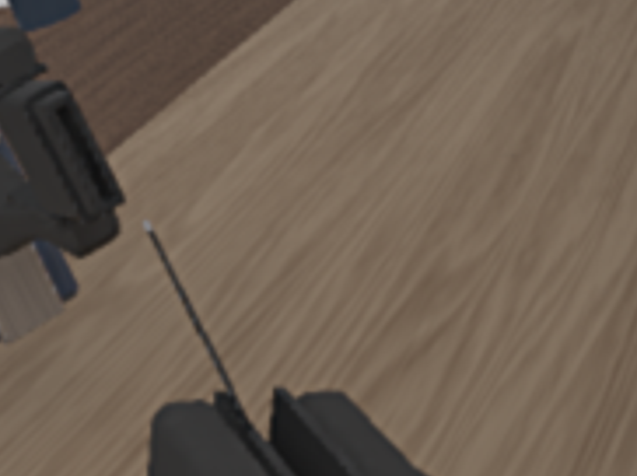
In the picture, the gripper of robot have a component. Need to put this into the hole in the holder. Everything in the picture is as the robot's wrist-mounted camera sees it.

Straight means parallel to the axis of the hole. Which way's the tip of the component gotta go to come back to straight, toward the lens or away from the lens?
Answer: Toward

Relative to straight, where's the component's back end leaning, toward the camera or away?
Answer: It's leaning toward the camera.

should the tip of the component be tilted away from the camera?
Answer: no

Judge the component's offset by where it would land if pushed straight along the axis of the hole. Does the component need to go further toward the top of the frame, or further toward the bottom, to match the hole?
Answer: Further toward the top

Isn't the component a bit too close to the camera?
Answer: No

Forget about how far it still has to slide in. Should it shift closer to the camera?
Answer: Yes

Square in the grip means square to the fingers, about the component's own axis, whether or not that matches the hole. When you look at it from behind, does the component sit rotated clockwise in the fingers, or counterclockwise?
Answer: counterclockwise

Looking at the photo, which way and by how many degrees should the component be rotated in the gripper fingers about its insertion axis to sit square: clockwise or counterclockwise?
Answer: clockwise, 28°

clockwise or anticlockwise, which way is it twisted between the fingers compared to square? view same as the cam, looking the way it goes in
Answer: anticlockwise

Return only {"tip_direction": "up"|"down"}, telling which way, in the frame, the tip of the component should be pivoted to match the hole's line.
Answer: {"tip_direction": "down"}
